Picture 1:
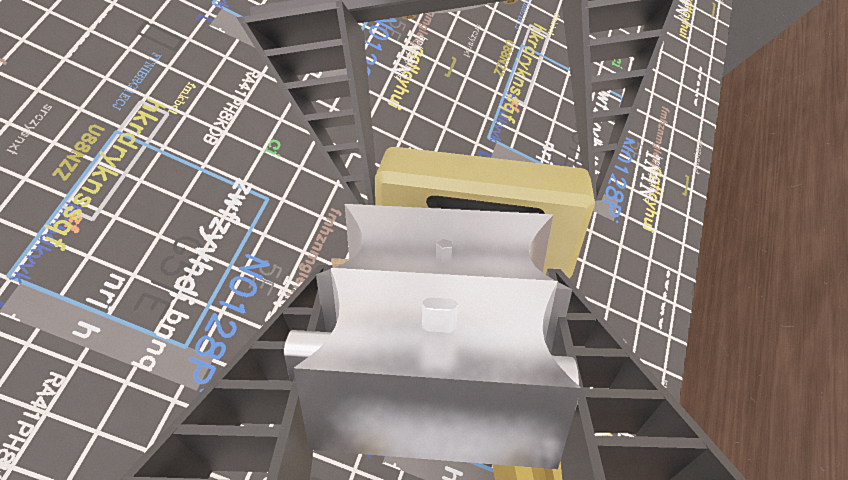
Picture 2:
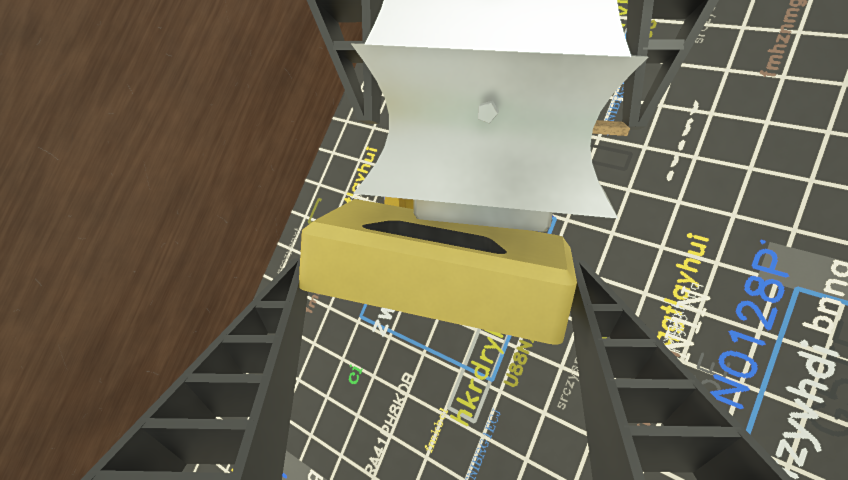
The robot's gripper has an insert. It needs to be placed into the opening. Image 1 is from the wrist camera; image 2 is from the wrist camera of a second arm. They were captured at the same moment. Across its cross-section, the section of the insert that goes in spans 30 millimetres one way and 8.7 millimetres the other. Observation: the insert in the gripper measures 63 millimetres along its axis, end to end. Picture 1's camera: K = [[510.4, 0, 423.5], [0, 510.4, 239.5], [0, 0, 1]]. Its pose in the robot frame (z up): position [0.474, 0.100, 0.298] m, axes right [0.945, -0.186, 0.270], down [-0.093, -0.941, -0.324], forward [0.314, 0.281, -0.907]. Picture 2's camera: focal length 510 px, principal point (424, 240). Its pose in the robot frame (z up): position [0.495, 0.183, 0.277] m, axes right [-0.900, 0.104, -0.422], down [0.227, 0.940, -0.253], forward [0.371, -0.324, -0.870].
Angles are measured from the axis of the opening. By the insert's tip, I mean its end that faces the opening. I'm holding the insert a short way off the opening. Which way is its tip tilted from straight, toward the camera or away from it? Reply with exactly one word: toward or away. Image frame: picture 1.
away

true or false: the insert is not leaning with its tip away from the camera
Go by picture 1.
false

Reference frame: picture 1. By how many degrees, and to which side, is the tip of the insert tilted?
4° to the left

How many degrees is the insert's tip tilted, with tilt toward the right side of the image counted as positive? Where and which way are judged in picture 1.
-4°
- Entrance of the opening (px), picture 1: (483, 218)
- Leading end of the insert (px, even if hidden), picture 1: (447, 226)
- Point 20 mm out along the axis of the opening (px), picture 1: (478, 265)
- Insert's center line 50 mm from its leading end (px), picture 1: (437, 363)
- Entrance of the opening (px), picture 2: (436, 234)
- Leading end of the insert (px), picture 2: (481, 219)
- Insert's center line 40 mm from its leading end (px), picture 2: (497, 27)
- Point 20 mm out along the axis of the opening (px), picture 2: (448, 147)
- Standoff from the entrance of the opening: 5 mm
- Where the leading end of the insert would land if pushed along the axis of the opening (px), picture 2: (477, 241)
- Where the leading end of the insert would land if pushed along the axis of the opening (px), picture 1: (449, 215)
